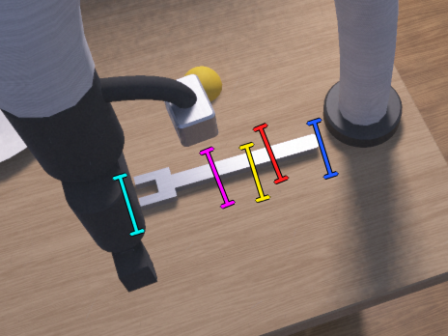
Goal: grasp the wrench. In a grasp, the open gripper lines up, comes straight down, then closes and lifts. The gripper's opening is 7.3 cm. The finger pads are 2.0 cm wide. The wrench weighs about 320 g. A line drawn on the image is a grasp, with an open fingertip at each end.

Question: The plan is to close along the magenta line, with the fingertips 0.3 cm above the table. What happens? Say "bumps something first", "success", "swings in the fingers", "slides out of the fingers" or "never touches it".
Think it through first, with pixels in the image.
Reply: Open fingertips: [206, 150] and [227, 204]
Way in: clear.
The fingers overlap it by 0.8 cm from their tips.
Width at the pads: 1.7 cm
Once gripped, the pads press on it head-on.
Weight: about 320 g
Center of mass: [221, 169], 0.7 cm horizontally from the middle of where it's gripped
The pads can hold that.
Answer: success
